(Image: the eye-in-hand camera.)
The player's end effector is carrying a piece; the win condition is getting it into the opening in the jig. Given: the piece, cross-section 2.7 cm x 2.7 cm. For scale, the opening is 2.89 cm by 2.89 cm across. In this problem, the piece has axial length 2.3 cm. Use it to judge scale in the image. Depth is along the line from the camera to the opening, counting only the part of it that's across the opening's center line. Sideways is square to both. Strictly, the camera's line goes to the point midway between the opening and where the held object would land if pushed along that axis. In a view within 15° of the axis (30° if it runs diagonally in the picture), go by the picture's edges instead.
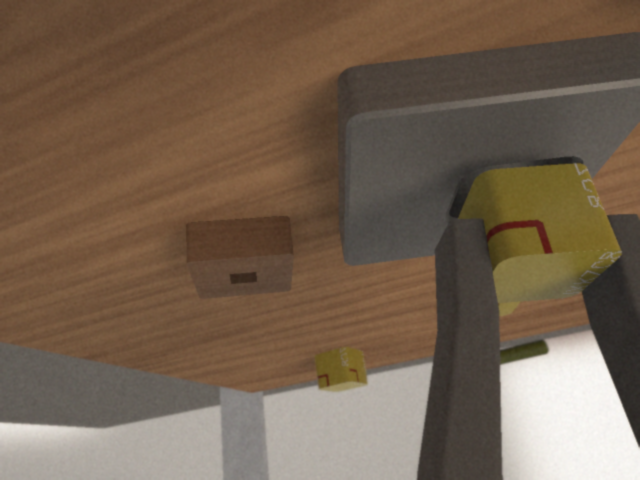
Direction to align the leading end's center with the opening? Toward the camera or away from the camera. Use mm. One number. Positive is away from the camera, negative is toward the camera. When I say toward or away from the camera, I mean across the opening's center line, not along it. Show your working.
Leading end at (517, 198), opening at (508, 195)
Gap along the axis ≈ 6.3 mm
Pushed straight in, it lands at (510, 177)
Its miss has a component of 16.0 px toward the camera
Scale that way ≈ 1.67 px/mm
Offset = 16.0 / 1.67 = 9.6 mm
So: 9.6
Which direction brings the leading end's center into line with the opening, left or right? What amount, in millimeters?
Left, 1.7 mm
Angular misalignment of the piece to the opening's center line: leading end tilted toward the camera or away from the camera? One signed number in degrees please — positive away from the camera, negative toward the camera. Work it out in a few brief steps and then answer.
If it were straight, the piece would be seen about 65° from end-on
It's seen about 60° from end-on
Its rear end leans 65 - 60 = 5° toward the camera, so its leading end points away from the camera
So: 5
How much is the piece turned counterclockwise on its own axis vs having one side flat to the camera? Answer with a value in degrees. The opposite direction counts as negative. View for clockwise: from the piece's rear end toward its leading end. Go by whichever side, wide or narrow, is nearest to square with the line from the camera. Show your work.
Across its leading end, its midline runs from (464, 202) to (569, 195)
Square to the camera, that would run from (464, 214) to (573, 181)
So it's rolled about 26° clockwise
So: -26
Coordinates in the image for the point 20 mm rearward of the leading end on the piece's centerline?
(539, 268)
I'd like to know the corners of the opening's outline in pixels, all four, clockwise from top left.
(469, 172), (582, 158), (541, 213), (447, 225)
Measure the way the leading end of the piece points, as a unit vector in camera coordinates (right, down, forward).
[-0.07, -0.87, 0.49]
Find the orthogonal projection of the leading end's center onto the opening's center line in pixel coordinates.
(515, 215)
